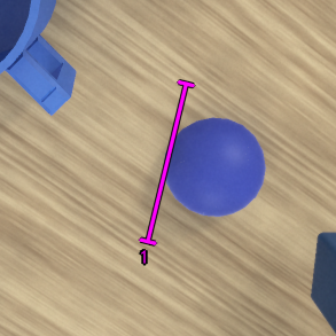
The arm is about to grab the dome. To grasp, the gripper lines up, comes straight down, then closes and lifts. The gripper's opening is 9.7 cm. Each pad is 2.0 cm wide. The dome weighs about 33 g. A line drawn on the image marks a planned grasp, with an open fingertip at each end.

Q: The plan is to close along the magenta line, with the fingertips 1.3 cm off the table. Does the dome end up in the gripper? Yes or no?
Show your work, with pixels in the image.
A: Open fingertips: (147, 241) and (186, 83)
Way in: clear.
The fingers overlap it by 0.9 cm from their tips.
They only catch its edge, so the first finger pushes it aside.
Answer: No
